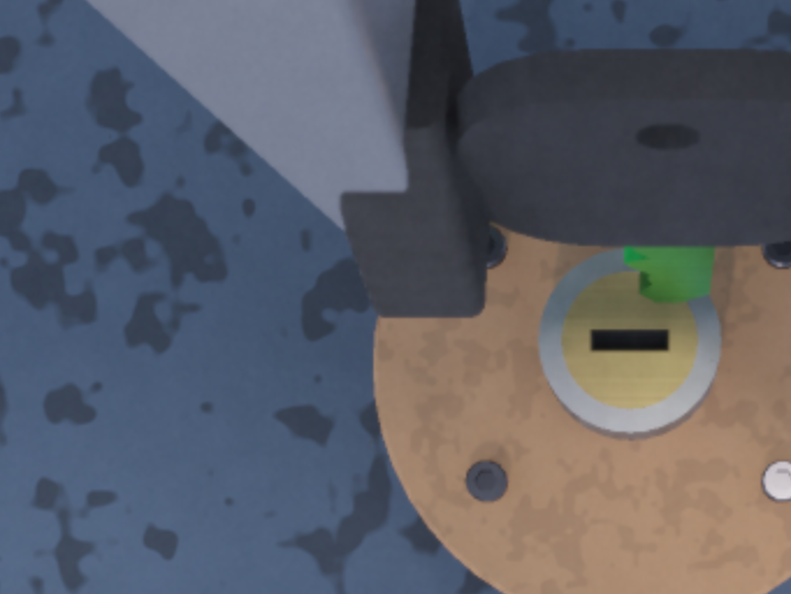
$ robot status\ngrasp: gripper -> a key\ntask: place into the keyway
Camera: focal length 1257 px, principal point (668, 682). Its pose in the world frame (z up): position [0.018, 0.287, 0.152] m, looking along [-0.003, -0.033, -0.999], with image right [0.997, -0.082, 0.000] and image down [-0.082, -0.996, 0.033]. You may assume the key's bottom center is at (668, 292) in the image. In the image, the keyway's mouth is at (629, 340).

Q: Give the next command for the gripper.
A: Shift the key 3.8 mm left and 2.5 mm down in the image. Then slide it straight in.
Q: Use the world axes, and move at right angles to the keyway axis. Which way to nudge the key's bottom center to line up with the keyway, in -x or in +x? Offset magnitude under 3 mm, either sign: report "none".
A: -x
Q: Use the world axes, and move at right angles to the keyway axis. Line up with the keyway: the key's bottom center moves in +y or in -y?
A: -y
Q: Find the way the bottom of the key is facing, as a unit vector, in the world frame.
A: [0.00, 0.00, -1.00]
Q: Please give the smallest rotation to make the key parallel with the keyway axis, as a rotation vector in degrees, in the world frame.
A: [0, 0, 0]
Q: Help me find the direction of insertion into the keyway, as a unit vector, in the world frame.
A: [0.00, 0.00, -1.00]
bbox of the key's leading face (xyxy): [655, 282, 680, 302]
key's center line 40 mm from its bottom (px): (668, 110)
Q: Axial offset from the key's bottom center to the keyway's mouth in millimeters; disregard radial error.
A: Can't tell exactly from nearly end-on: probably 3 to 17 mm. A look from the side would settle it.
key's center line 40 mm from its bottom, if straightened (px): (668, 110)
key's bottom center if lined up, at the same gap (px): (627, 319)
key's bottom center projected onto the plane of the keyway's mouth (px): (668, 315)
